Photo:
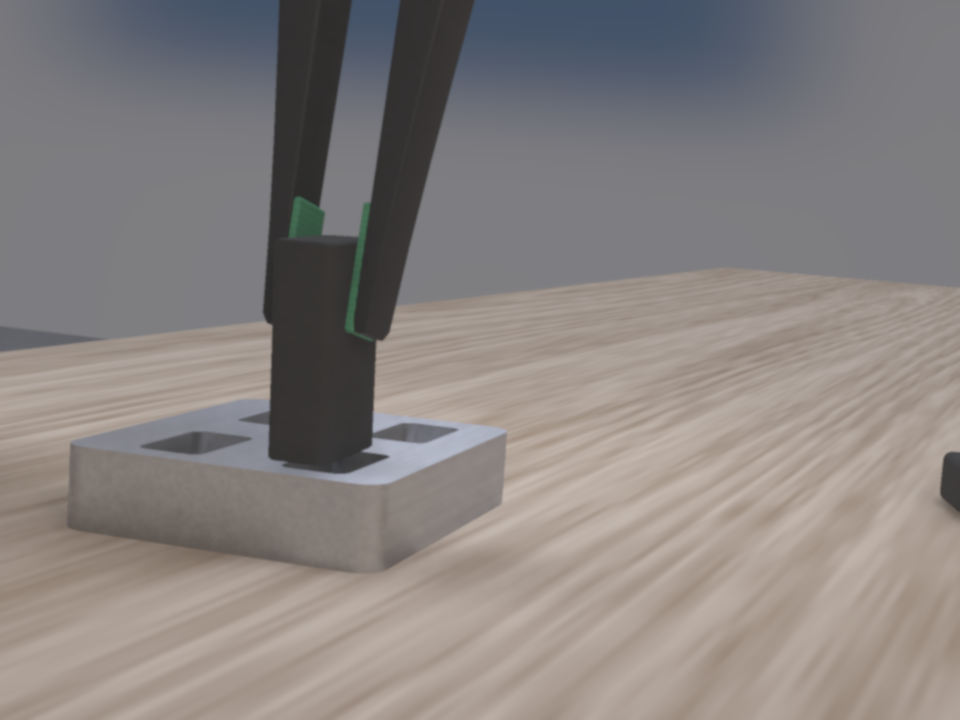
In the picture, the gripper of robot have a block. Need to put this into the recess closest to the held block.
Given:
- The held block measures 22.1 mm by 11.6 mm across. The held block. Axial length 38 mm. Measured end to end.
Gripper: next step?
Shift the block 2.9 mm right and 2.5 mm farther from the camera. Then slide it straight in.

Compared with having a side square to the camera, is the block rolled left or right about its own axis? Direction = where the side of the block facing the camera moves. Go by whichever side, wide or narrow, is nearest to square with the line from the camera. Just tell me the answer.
Left

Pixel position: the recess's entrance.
[337, 460]

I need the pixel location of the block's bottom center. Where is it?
[321, 453]

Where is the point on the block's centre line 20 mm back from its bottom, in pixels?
[325, 341]

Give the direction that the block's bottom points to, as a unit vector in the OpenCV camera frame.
[-0.05, 0.99, 0.13]

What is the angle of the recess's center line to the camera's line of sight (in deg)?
79

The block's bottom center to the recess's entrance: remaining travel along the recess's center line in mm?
1.7 mm

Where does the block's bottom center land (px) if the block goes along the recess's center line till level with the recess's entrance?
[320, 462]
